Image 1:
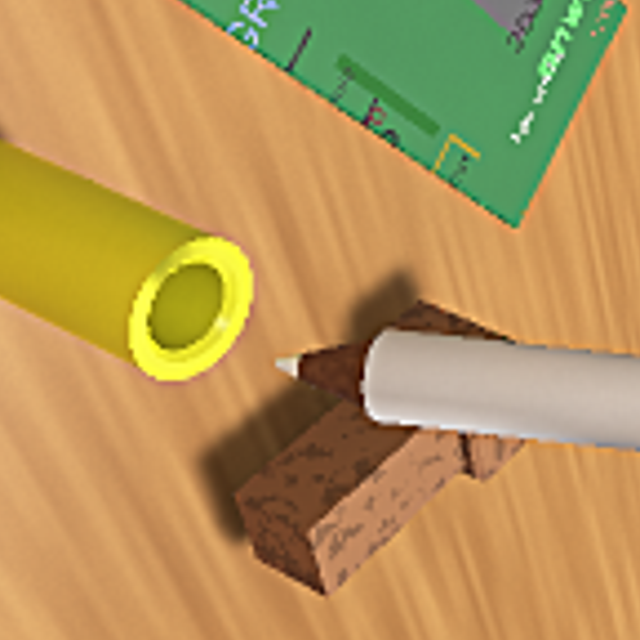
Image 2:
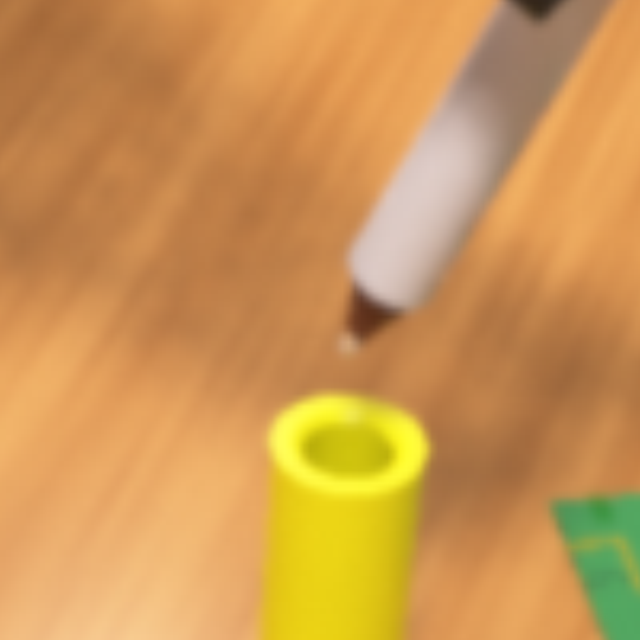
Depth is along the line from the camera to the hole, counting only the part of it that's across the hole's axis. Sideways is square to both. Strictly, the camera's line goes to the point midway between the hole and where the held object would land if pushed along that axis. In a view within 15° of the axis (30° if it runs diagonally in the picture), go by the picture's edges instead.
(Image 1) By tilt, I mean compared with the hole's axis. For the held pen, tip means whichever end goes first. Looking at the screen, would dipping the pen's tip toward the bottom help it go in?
No

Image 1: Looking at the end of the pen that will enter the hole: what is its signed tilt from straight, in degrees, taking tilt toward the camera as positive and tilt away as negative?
10°

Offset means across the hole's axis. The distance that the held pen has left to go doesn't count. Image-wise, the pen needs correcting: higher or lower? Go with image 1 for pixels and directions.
Higher
